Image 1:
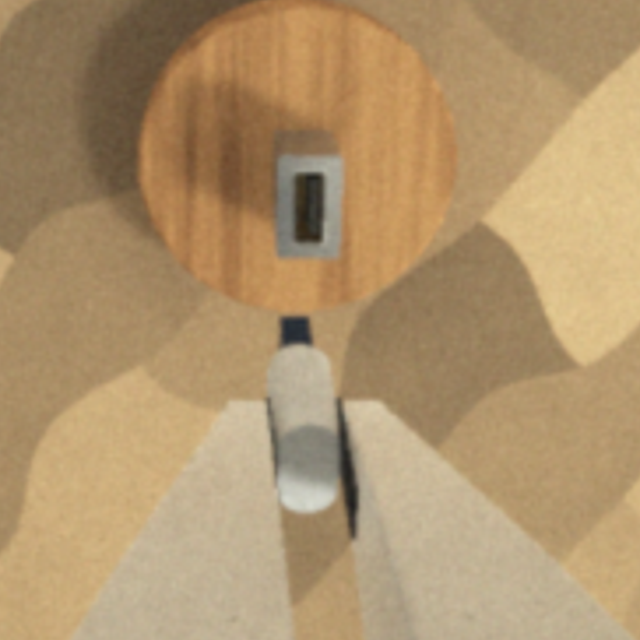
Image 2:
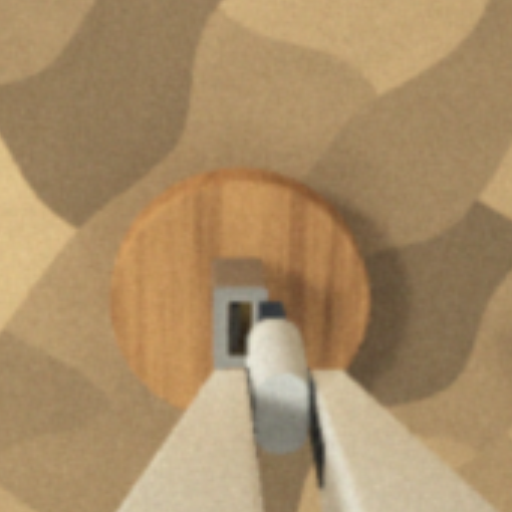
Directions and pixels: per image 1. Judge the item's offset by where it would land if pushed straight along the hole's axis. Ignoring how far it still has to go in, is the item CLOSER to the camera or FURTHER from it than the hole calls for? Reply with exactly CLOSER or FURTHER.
FURTHER
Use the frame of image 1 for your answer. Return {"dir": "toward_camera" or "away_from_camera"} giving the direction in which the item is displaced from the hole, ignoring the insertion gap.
{"dir": "away_from_camera"}
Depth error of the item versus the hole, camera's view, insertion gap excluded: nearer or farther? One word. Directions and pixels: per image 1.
farther
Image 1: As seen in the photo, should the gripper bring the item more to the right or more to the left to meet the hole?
It should bring it more to the right.
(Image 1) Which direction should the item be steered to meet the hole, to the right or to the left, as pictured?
It should be steered to the right.
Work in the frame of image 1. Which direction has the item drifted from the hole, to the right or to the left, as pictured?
It has drifted to the left.
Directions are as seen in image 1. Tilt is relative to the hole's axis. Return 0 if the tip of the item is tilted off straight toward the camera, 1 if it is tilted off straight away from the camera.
0
